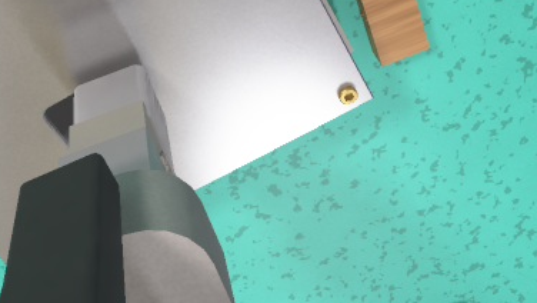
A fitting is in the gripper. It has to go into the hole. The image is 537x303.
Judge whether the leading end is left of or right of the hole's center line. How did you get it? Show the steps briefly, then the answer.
Leading end at x=120, y=104, hole at x=92, y=120
Gap along the axis ≈ 3.8 mm
Pushed straight in, it lands at x=118, y=95
Its miss has a component of 30.1 px right
Scale that way ≈ 4.05 px/mm
Offset = 30.1 / 4.05 = 7.4 mm
So: Right

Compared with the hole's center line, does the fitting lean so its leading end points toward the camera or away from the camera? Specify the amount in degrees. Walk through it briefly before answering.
Leading end at x=120, y=104
50 mm back along its center line: x=129, y=228
If it were straight, that would be at x=148, y=251
The difference has a component of 23.9 px toward the camera
At about 3.83 px/mm, that's 23.9 / 3.83 = 6.2 mm
Its rear end leans asin(6.2 / 50) = 7° that way, so its leading end points away from the camera
So: Away, 7 deg

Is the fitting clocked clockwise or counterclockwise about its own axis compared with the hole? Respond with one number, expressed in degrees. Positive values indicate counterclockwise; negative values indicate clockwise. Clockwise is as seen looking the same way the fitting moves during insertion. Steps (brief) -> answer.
Across its leading end, its midline runs from x=87, y=116 to x=153, y=92
Matched to the hole, that would run from x=89, y=120 to x=150, y=87
So it's rolled about 9° clockwise
So: -9

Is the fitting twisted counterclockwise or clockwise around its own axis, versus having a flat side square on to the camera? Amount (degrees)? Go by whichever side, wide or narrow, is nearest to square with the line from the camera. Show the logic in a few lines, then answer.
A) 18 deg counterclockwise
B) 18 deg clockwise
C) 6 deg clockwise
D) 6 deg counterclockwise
Across its leading end, its midline runs from x=87, y=116 to x=153, y=92
Square to the camera, that would run from x=84, y=107 to x=155, y=101
So it's rolled about 18° counterclockwise
So: A

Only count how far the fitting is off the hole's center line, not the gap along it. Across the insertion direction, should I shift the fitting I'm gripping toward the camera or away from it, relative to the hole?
I should shift it away from the camera.

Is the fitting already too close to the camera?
Yes
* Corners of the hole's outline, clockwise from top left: x=40, y=112, x=105, y=77, x=142, y=128, x=79, y=161
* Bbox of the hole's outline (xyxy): [40, 77, 142, 161]
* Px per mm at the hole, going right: 4.0
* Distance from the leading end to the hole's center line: 9.7 mm
